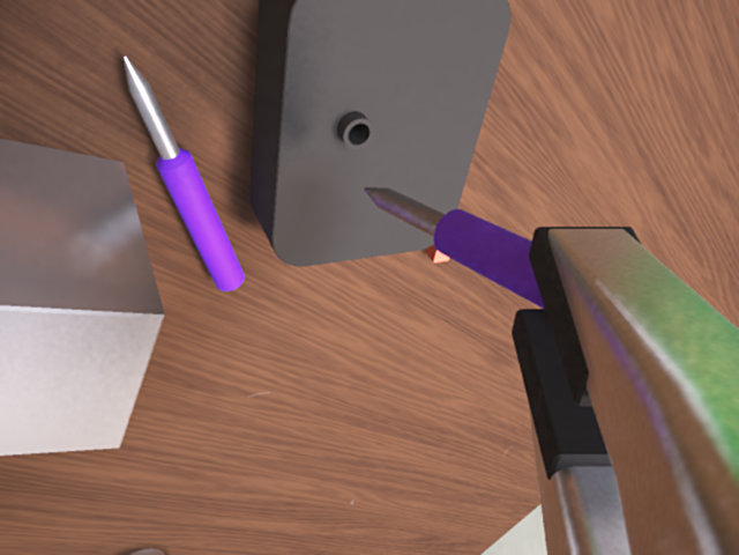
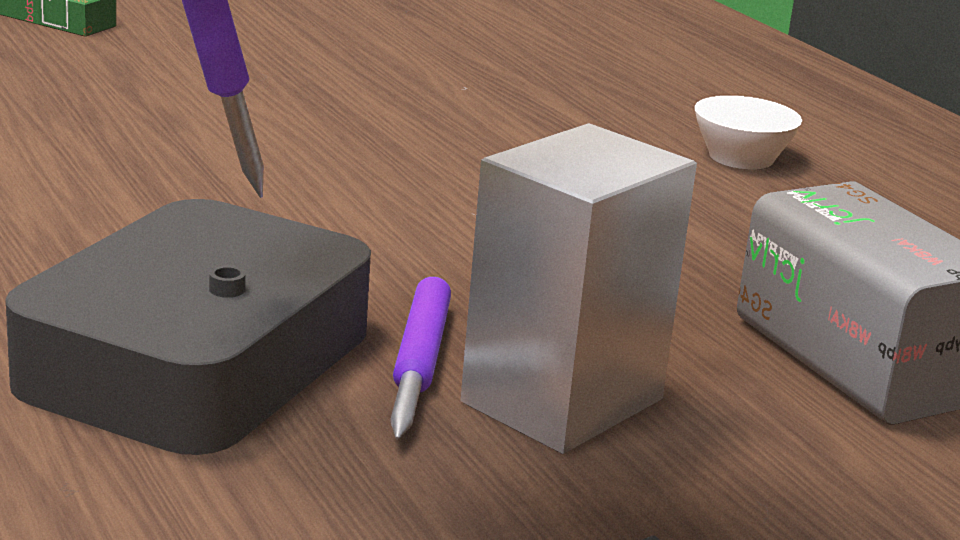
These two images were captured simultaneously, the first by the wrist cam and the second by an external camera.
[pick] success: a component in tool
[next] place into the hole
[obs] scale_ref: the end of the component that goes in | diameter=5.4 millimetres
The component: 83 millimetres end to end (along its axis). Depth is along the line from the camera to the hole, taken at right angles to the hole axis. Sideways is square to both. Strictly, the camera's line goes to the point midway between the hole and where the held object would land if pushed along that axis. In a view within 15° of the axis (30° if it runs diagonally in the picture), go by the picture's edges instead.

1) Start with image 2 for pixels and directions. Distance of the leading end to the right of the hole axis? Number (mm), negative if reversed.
7.9
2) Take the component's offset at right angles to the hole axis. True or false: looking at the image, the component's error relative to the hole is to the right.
True
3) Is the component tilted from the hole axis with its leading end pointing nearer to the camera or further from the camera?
Further
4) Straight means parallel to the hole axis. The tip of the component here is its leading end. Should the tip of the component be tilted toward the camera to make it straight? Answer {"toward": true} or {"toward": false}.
{"toward": true}
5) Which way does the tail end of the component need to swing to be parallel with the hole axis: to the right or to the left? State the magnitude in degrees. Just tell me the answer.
15.4° right
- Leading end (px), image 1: (365, 188)
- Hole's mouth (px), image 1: (359, 134)
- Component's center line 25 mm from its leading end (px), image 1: (432, 222)
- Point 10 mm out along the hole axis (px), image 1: (374, 151)
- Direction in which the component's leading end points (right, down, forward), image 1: [-0.58, -0.38, 0.72]
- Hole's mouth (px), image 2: (227, 272)
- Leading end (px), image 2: (261, 196)
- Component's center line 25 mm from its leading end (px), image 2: (235, 106)
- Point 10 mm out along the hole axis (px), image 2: (228, 236)
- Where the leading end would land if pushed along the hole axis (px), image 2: (259, 273)
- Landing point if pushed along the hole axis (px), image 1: (334, 149)
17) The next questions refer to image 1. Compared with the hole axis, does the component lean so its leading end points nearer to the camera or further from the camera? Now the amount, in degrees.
2.1° further
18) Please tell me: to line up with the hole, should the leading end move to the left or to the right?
Right
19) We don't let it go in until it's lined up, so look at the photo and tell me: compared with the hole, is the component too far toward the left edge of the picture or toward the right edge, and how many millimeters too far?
Toward the left edge, 7.7 mm
